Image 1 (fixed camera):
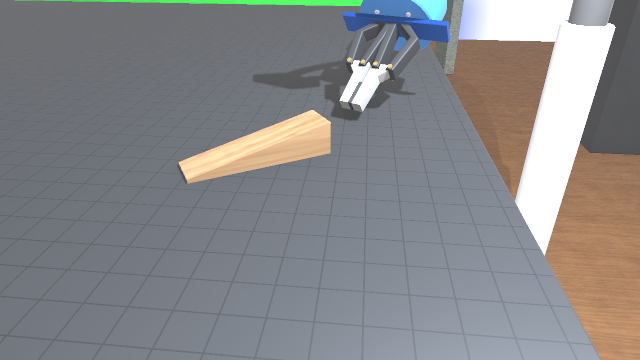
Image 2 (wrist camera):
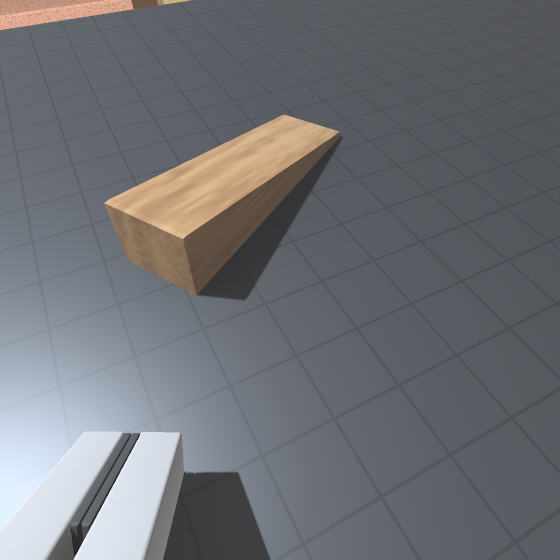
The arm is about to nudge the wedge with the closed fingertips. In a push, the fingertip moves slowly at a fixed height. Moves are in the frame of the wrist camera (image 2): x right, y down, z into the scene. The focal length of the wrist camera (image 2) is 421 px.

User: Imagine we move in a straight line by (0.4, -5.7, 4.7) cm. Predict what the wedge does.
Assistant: It slides along with almost no turn.

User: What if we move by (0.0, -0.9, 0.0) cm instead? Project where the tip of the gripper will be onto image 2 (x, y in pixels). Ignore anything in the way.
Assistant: (134, 412)

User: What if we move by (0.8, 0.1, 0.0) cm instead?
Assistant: (167, 460)
